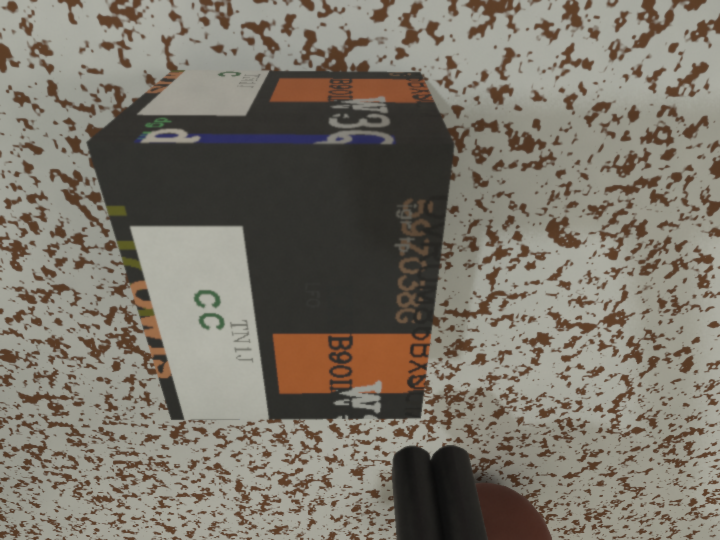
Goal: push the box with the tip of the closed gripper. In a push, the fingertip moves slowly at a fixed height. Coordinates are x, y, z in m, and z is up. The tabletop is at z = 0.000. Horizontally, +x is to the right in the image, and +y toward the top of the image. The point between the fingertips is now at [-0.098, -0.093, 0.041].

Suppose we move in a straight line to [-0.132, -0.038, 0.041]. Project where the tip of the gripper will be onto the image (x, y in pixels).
[283, 297]

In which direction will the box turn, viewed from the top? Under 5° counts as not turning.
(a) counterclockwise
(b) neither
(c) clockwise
b

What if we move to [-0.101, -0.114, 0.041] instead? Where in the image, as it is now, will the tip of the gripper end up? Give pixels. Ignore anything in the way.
[414, 504]
